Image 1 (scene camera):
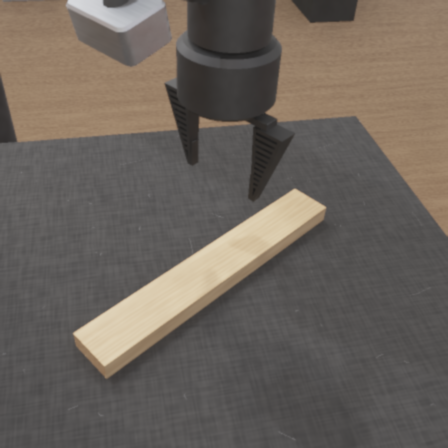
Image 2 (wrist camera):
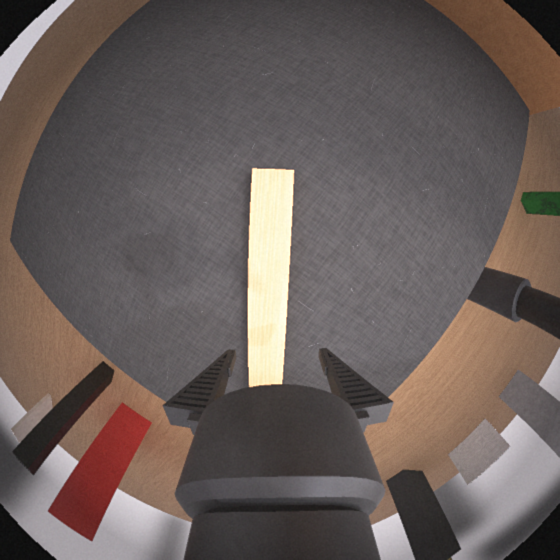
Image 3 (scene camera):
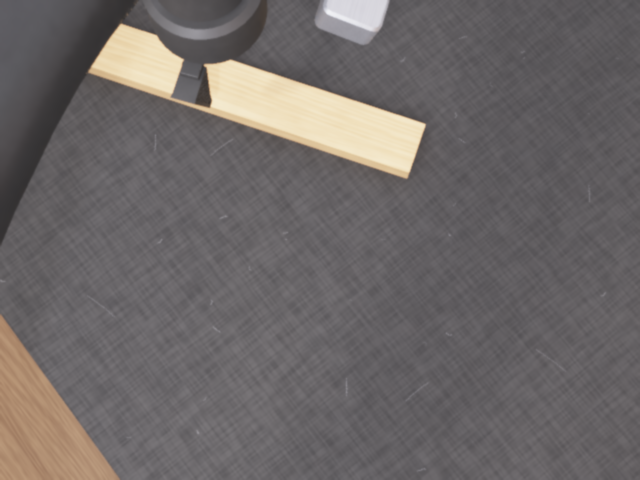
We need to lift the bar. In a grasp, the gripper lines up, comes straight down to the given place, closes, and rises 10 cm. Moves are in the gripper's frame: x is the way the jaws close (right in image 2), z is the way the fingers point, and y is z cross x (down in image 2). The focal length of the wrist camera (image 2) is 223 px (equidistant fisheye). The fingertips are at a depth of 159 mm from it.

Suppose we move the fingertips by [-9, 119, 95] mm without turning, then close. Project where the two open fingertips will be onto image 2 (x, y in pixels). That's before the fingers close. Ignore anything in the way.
[248, 389] and [294, 388]

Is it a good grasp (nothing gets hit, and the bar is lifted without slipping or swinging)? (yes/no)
yes

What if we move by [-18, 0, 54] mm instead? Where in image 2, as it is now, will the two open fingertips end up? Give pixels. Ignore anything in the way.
[226, 324] and [290, 323]

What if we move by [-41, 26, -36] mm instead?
[177, 405] and [263, 412]

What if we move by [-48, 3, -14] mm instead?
[172, 363] and [253, 368]

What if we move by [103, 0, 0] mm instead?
[368, 348] and [428, 340]
